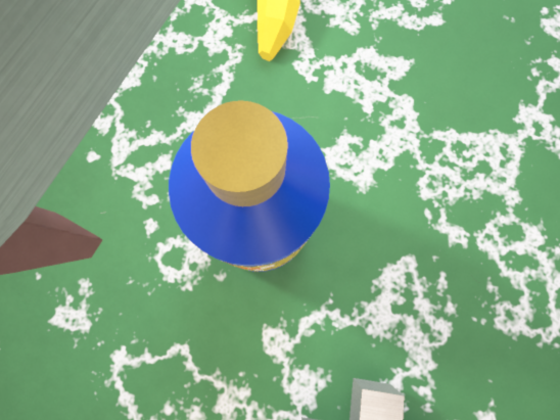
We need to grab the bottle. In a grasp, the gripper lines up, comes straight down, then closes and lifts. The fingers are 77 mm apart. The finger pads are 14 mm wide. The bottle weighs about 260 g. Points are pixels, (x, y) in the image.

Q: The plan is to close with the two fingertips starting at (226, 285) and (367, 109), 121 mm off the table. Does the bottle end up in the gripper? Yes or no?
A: No
